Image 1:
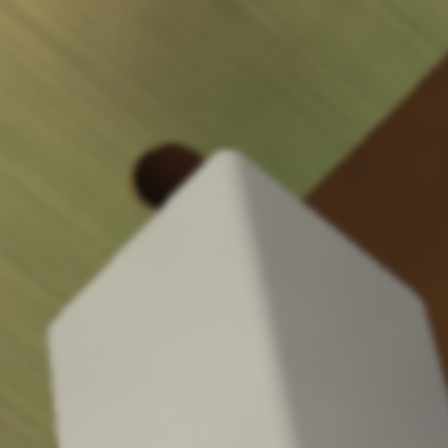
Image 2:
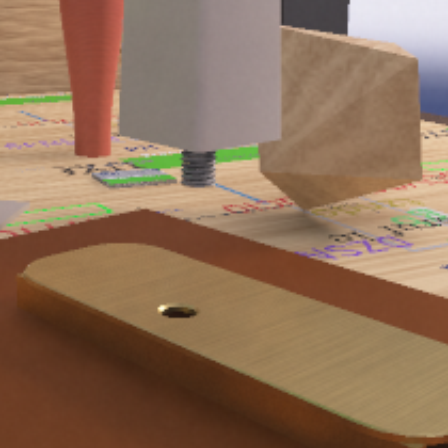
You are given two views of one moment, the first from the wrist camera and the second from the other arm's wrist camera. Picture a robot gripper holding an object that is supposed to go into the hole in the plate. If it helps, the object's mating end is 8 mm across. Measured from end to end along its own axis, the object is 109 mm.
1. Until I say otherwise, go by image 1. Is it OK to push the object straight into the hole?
No. Move the object 4.1 mm to the left and 3.4 mm away from the viewer. Then push it straight in.
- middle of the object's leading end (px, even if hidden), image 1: (225, 271)
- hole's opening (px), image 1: (171, 181)
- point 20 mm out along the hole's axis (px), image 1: (182, 260)
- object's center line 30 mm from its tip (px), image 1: (255, 428)
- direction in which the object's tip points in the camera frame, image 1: [0.00, -0.39, 0.92]
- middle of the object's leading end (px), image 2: (198, 184)
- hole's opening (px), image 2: (178, 310)
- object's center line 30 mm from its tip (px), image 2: (201, 46)
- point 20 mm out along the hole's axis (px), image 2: (180, 226)
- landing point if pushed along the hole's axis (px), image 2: (194, 317)
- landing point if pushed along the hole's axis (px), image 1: (203, 148)
